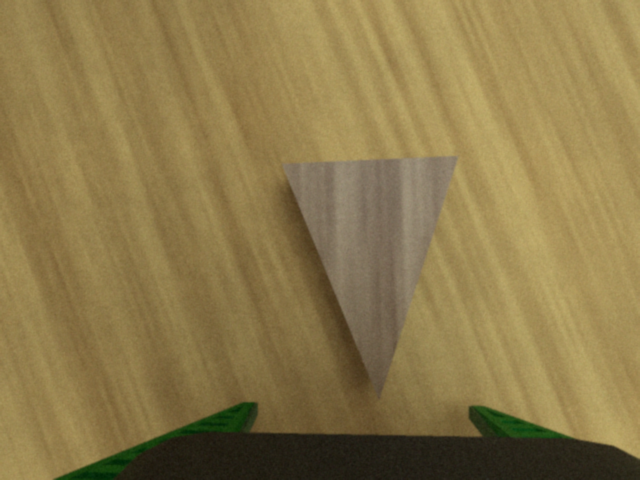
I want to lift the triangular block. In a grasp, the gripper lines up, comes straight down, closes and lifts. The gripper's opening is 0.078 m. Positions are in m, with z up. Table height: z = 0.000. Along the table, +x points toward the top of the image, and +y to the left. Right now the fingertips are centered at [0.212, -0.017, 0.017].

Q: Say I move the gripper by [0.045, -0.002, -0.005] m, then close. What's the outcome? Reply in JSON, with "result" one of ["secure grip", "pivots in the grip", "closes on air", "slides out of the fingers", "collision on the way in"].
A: {"result": "secure grip"}

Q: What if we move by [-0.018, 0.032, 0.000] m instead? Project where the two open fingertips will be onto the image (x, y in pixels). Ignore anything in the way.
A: [173, 455] and [380, 459]
